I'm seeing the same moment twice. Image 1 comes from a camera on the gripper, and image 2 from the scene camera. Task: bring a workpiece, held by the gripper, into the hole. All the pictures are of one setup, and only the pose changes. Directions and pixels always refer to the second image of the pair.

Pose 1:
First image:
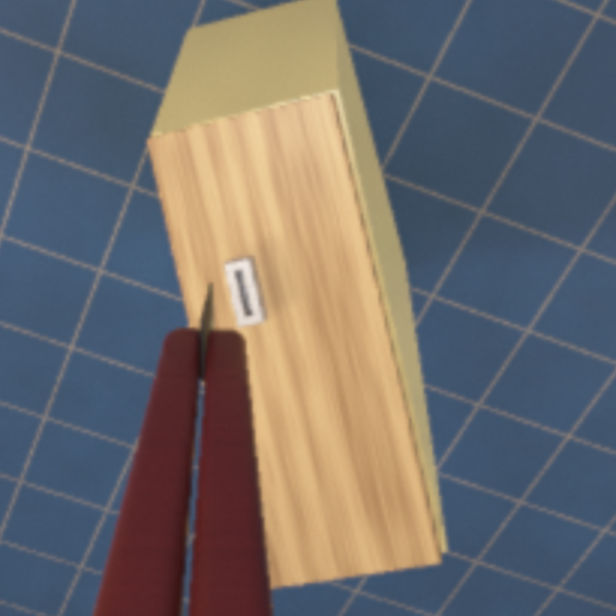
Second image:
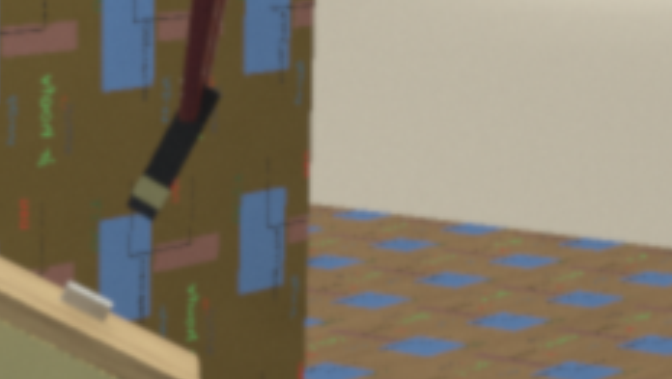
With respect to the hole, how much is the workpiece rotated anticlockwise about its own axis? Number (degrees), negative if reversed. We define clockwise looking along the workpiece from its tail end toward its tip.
-12
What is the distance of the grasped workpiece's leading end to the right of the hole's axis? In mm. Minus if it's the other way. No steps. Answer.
+1.8
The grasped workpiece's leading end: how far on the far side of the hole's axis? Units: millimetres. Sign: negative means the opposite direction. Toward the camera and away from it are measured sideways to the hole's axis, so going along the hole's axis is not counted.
+0.6
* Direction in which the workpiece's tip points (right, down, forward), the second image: [-0.40, 0.83, 0.39]

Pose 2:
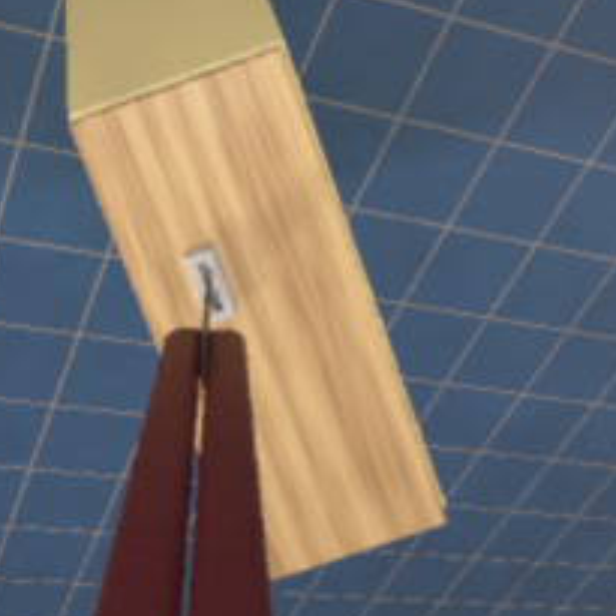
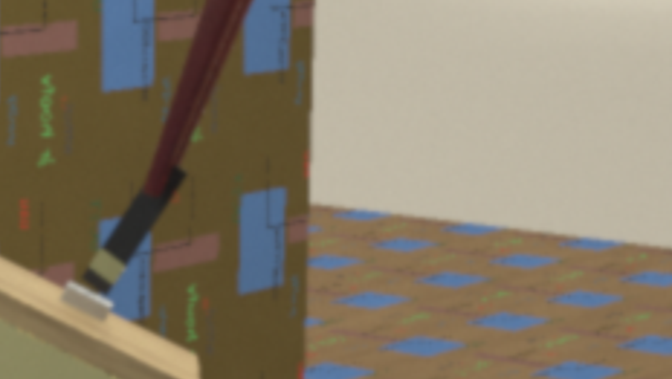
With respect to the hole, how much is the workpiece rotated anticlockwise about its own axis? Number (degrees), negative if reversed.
-21
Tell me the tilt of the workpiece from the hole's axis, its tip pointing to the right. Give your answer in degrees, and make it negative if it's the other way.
-6
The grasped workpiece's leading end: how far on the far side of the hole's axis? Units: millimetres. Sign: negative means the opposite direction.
+0.3
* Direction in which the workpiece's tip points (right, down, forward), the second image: [-0.52, 0.82, 0.25]

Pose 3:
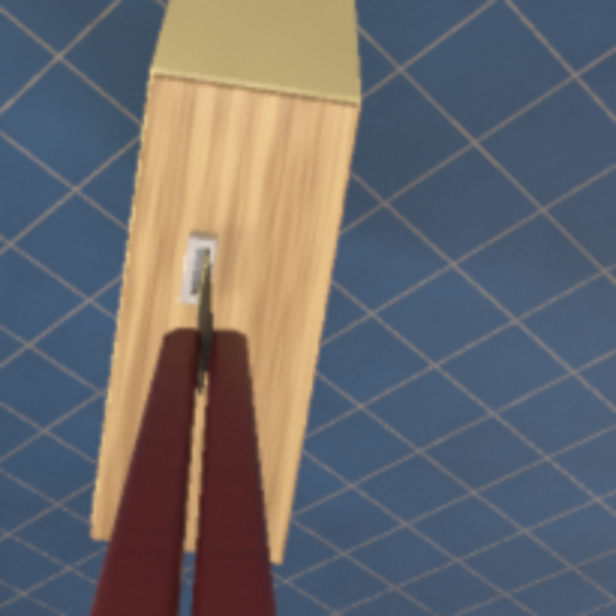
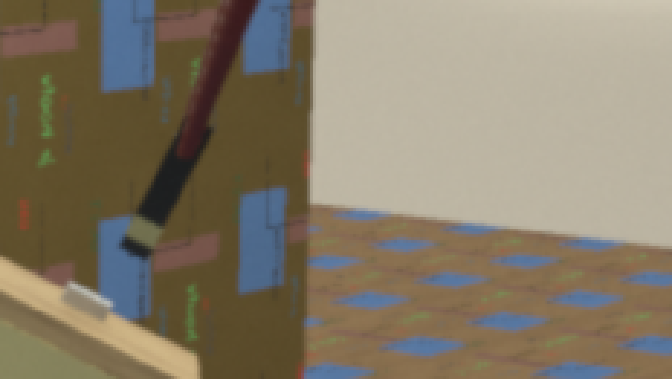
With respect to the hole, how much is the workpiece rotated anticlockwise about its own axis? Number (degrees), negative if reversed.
-2
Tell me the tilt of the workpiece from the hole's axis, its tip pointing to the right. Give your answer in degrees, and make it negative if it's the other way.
0
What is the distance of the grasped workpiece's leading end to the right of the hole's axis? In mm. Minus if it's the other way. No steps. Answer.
+5.1
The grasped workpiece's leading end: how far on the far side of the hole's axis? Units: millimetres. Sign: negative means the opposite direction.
-0.5
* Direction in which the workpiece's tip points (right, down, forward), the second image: [-0.42, 0.87, 0.25]

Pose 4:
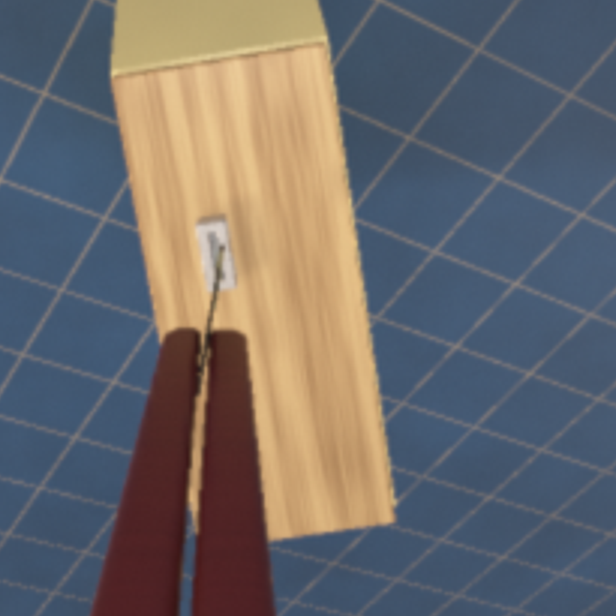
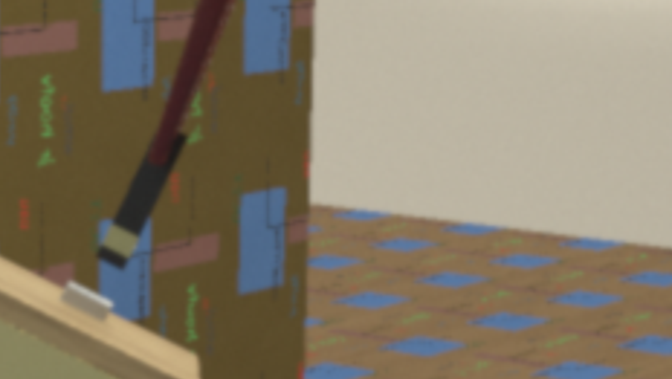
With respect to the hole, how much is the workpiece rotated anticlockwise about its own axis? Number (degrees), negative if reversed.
-17
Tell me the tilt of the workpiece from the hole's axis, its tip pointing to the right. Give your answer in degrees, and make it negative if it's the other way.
+2
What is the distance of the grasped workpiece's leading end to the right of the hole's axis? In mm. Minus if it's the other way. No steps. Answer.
+0.9
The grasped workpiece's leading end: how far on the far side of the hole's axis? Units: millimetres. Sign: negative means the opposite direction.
-1.0
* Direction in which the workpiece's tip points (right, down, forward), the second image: [-0.41, 0.89, 0.17]

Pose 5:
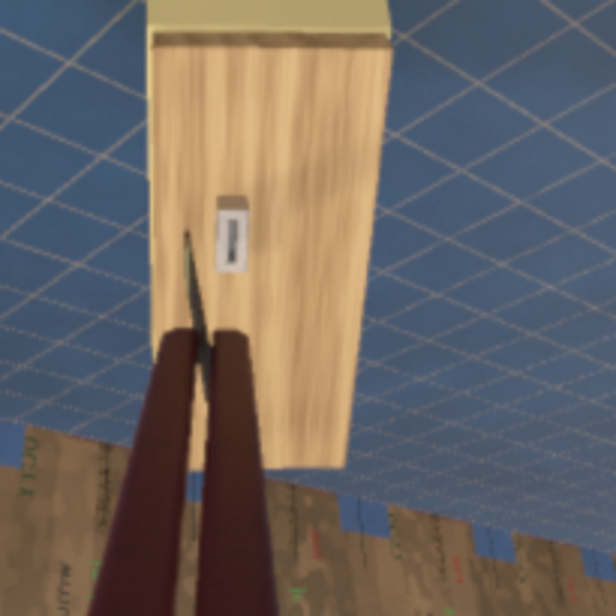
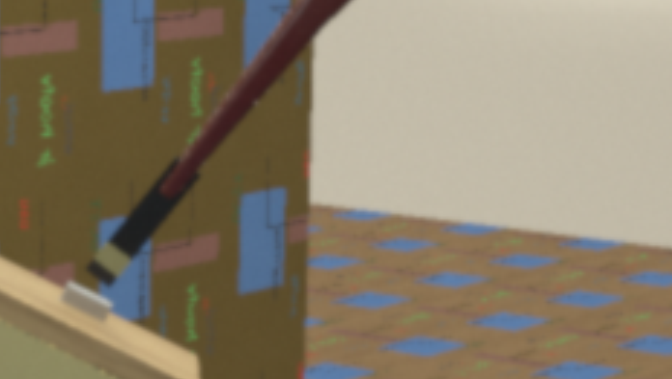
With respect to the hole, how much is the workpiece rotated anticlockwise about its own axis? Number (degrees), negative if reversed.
-1
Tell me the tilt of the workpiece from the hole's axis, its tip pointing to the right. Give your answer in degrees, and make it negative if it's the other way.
-11
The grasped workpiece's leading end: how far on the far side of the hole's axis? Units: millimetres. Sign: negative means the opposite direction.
+8.2
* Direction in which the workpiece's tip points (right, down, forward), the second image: [-0.59, 0.76, 0.27]
